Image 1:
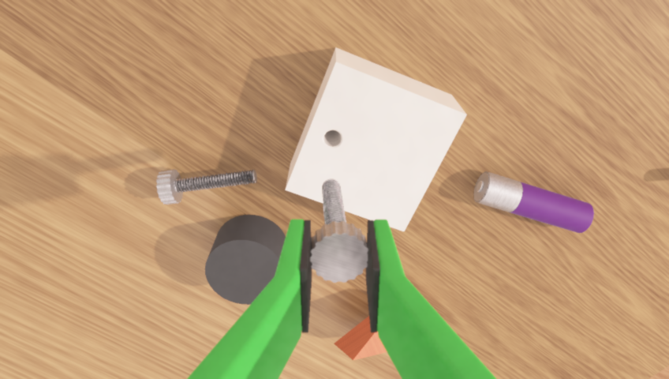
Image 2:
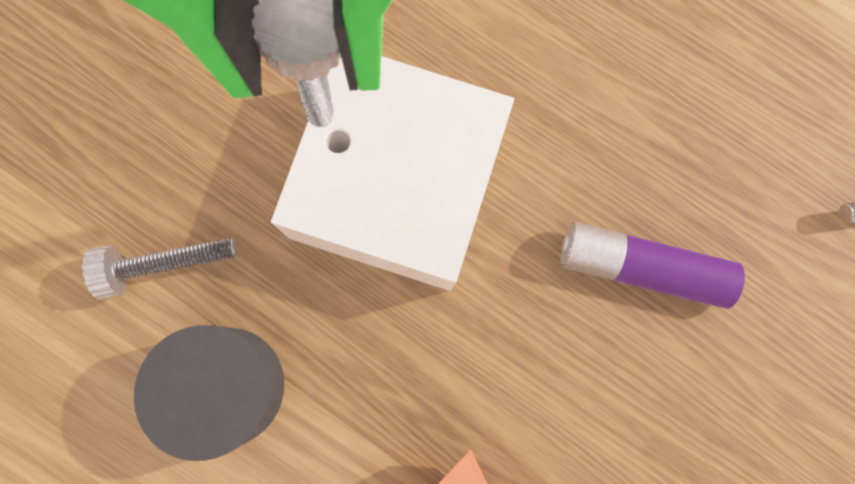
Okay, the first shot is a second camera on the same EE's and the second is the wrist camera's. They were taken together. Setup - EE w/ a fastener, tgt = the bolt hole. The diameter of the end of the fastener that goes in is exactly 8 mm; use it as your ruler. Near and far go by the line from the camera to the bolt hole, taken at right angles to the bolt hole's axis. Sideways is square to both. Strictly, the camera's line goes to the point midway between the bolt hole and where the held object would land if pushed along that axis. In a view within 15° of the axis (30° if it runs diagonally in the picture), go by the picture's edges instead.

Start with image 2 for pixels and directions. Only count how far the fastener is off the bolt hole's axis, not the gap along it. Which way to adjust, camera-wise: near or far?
Far.
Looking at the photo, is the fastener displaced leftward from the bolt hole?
Yes
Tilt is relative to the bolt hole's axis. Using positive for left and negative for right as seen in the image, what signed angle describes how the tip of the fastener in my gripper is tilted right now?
3°
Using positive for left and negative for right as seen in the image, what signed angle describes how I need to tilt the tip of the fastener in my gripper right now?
-3°
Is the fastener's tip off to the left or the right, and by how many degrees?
The left, 3°
